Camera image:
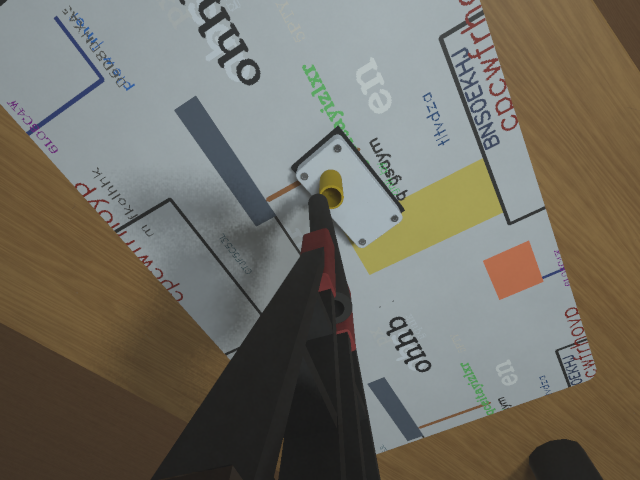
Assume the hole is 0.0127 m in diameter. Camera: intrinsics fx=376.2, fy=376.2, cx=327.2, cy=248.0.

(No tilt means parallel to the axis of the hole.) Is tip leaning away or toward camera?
away

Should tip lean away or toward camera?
toward

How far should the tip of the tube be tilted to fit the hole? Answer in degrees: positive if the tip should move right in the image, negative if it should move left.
+4°

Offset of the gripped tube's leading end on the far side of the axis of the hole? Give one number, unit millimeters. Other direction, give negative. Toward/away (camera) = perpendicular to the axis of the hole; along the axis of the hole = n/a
1
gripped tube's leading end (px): (318, 203)
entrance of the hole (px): (331, 197)
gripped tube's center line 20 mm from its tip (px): (319, 213)
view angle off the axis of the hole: 19 degrees
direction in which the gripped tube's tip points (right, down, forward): [-0.07, -0.40, 0.92]
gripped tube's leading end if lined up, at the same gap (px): (331, 202)
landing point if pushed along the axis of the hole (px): (318, 198)
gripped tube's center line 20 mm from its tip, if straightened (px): (317, 215)
